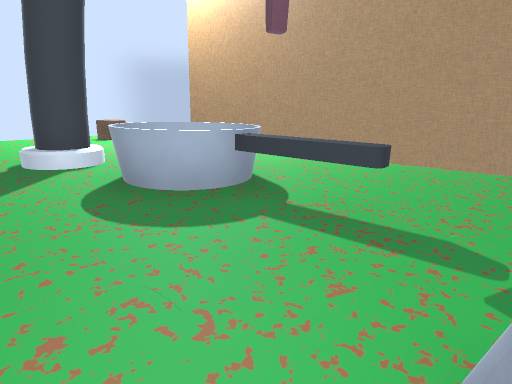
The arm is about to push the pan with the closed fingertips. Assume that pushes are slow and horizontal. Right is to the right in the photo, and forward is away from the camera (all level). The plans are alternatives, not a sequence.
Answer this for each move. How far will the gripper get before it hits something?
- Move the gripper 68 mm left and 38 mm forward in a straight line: All the way
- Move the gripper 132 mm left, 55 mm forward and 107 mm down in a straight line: About 162 mm
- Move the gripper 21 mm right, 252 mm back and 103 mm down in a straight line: All the way
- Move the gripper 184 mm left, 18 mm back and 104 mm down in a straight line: About 187 mm
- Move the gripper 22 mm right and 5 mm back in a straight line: All the way
